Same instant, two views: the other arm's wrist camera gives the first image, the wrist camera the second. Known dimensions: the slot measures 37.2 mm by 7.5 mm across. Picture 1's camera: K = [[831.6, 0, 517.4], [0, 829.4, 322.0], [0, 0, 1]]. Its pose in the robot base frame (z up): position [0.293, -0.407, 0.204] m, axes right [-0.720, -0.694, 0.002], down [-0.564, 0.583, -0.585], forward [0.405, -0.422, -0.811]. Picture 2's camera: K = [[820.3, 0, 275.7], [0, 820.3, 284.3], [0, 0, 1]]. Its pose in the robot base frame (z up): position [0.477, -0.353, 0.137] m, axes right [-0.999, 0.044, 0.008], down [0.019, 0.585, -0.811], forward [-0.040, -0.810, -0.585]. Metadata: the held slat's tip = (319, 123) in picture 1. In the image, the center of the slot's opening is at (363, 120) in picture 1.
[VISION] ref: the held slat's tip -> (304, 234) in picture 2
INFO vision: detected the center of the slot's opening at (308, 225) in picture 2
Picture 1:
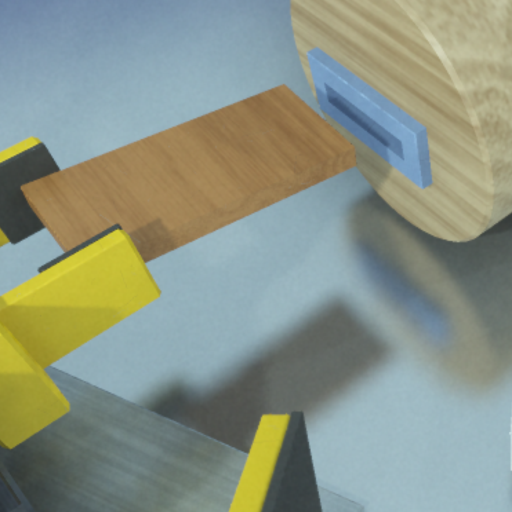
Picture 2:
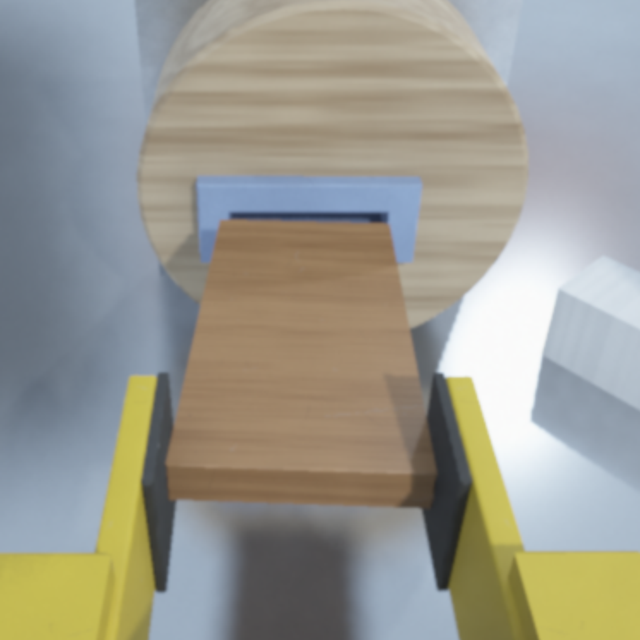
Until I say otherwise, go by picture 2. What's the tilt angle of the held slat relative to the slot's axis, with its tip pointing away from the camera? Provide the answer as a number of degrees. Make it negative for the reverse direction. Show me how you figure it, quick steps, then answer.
If it were straight, the held slat would be seen about 32° from end-on
It's seen about 27° from end-on
Its tail end leans 32 - 27 = 5° towards the camera, so its tip points away from the camera
Answer: 5

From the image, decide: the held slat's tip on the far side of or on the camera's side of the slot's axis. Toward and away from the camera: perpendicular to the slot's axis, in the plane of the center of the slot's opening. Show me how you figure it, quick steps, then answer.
Picture 2: tip at (304, 234), slot at (308, 225)
Picture 1: tip at (319, 123), slot at (363, 120)
Let g be the gap along the axis, d the offset away from picture 2's camera, and s the offset to the right in picture 2
s ≈ -1.1 mm
In picture 2 it looks 1.9 mm out along the axis: 0.53 g + 0.85 d = 1.9
In picture 1 it looks 11.2 mm out along the axis: 0.92 g + 0.25 d - 0.31 s = 11.2
Solving: g = 13.5 mm, d = -6.2 mm
Answer: Camera's side

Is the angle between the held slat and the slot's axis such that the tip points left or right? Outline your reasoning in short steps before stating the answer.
Tip at (304, 234)
50 mm back along its center line: (301, 372)
If it were straight, that would be at (315, 395)
The difference has a component of 11.9 px left
At about 6.07 px/mm, that's 11.9 / 6.07 = 2.0 mm
Its tail end leans asin(2.0 / 50) = 2° that way, so its tip points right
Answer: Right

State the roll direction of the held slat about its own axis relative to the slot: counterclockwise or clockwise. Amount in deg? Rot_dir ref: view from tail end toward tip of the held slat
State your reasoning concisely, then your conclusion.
Across its tip, its midline runs from (220, 232) to (388, 237)
Matched to the slot, that would run from (220, 232) to (388, 237)
So it's rolled about 0°
Answer: 0°
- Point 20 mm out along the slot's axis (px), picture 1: (308, 152)
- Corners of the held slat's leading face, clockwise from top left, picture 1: (284, 83), (355, 146), (357, 165), (287, 102)
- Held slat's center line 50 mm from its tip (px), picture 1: (155, 193)
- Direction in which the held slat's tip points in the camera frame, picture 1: [0.75, -0.48, 0.47]
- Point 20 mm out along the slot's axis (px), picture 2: (312, 275)
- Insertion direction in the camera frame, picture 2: [-0.01, -0.58, 0.81]
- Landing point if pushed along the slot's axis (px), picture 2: (301, 203)
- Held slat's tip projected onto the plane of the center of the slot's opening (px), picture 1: (357, 102)

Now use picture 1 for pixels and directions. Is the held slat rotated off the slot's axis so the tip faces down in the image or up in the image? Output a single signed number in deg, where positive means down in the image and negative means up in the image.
6
